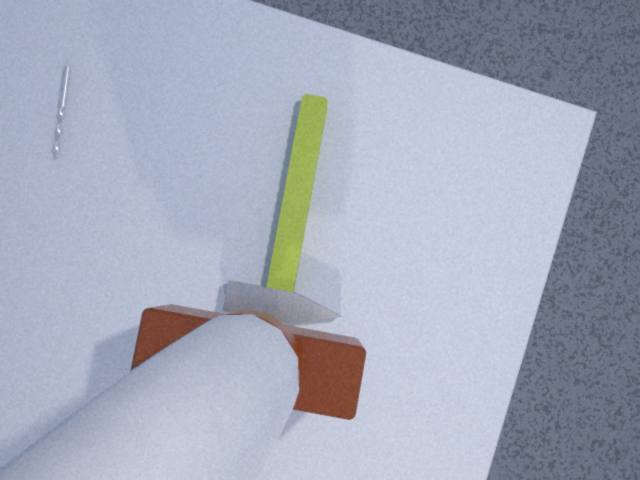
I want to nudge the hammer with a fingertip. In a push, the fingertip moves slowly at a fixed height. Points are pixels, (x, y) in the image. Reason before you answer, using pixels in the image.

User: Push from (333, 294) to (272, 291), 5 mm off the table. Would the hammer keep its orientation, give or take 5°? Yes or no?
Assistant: Center of mass: (276, 292)
The line of the push goes through the center of mass.
That leaves almost no lever to turn it.
Answer: Yes
